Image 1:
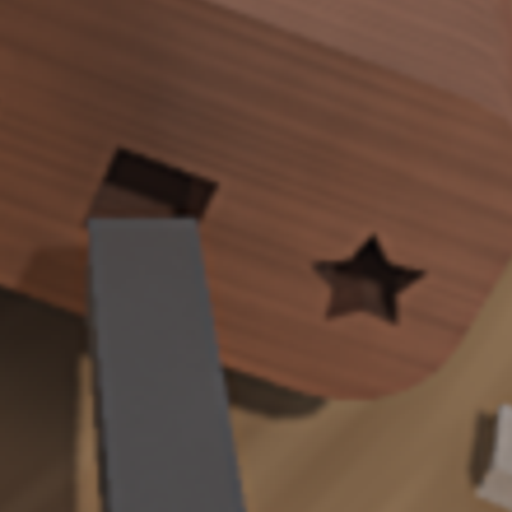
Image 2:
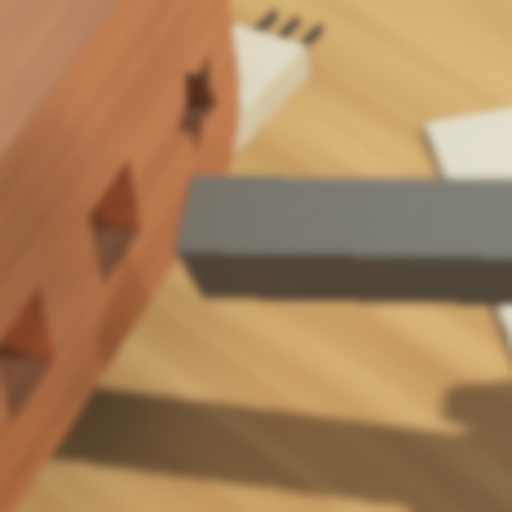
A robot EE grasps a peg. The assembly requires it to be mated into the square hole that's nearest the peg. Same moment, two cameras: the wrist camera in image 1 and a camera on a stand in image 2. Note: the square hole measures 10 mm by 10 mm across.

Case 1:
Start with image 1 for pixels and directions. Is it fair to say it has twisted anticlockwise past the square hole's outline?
Yes

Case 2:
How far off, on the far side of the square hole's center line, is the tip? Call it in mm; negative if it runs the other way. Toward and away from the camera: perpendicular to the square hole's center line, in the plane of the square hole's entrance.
0

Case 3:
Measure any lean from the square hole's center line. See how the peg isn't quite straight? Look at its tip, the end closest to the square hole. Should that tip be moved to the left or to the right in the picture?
Right

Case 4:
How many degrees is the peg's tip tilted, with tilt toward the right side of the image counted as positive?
-8°

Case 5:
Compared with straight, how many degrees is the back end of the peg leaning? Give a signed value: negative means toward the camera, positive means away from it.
-5°
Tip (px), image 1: [140, 261]
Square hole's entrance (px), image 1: [149, 205]
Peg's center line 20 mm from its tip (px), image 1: [155, 394]
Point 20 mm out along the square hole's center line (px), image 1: [126, 339]
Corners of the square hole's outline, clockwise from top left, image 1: [117, 145], [220, 183], [180, 263], [80, 227]
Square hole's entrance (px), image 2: [115, 222]
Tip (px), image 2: [194, 238]
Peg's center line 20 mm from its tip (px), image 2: [378, 240]
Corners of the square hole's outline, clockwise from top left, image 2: [128, 156], [141, 230], [102, 288], [88, 214]
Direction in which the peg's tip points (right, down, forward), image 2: [-0.97, -0.05, 0.23]
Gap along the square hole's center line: 9 mm
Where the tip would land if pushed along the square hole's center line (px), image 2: [115, 221]
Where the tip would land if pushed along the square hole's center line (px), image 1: [149, 204]
